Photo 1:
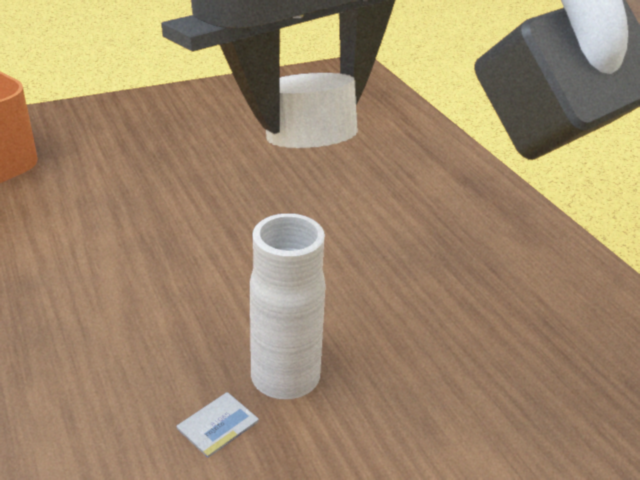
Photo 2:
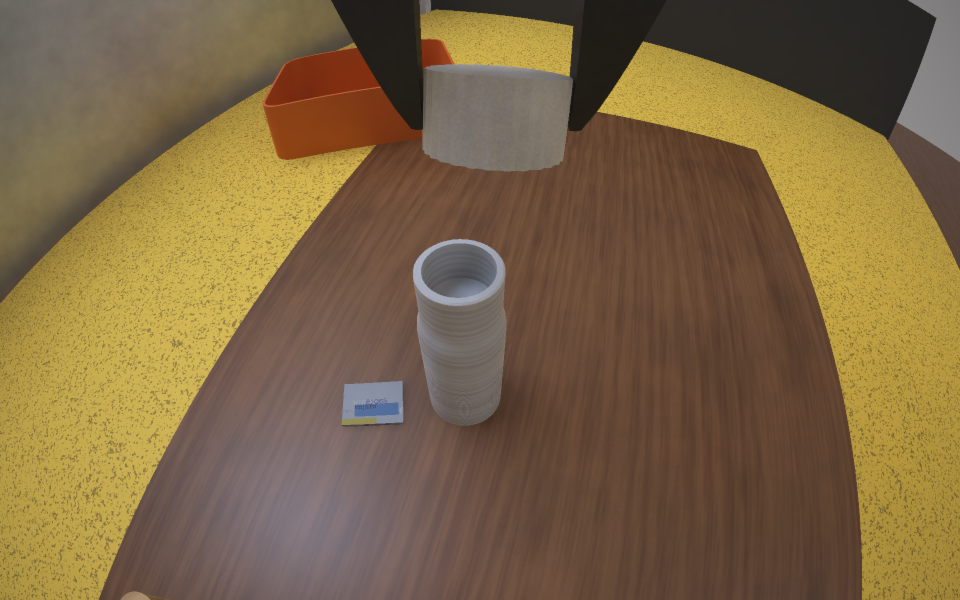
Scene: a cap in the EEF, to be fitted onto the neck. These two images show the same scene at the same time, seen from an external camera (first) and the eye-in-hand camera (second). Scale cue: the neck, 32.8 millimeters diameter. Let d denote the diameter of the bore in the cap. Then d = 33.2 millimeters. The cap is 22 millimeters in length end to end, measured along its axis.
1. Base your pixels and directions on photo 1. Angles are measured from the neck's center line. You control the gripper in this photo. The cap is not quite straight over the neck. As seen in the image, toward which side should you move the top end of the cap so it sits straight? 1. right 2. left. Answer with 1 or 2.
1
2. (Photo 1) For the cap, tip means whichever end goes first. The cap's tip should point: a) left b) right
a
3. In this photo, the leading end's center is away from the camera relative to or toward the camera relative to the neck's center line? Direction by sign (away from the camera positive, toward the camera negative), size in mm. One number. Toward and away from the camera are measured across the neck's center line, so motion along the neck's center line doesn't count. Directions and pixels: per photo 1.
6.4
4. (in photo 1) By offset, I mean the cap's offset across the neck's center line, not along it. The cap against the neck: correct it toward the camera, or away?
toward the camera
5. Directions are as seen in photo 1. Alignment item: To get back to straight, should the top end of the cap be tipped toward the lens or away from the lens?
The top end should be tipped 14° toward the lens.
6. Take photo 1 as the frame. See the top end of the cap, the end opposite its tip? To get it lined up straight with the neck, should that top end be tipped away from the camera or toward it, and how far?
Toward the camera, 14 degrees.
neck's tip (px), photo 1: (288, 233)
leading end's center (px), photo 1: (312, 134)
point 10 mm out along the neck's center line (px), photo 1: (289, 215)
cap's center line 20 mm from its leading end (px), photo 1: (308, 88)
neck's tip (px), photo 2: (458, 268)
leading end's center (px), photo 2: (493, 149)
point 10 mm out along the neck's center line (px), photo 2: (458, 247)
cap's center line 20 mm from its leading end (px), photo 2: (498, 79)
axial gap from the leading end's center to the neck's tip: 48.0 mm
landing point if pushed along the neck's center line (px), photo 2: (490, 270)
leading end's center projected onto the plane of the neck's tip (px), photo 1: (308, 225)
